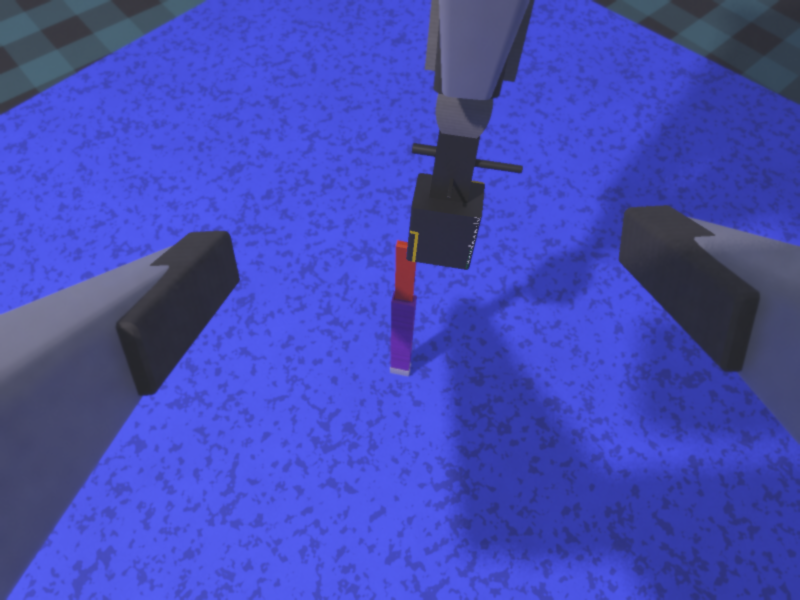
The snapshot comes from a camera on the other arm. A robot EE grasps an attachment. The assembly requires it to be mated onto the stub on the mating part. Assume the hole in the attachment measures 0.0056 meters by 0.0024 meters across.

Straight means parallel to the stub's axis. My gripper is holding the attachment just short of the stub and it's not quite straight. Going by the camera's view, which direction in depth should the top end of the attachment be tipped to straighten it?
Toward the camera

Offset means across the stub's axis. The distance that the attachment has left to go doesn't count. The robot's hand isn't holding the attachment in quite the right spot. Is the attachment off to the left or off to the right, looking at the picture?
It's off to the right.

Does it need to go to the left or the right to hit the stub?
left

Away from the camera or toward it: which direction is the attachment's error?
Toward the camera.

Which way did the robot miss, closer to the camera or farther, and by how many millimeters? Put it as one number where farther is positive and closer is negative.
-1 mm

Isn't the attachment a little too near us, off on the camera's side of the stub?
Yes

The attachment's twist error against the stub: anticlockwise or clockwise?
The twist error is anticlockwise.

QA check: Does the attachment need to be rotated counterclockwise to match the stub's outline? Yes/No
No

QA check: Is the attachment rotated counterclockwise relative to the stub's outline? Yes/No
Yes
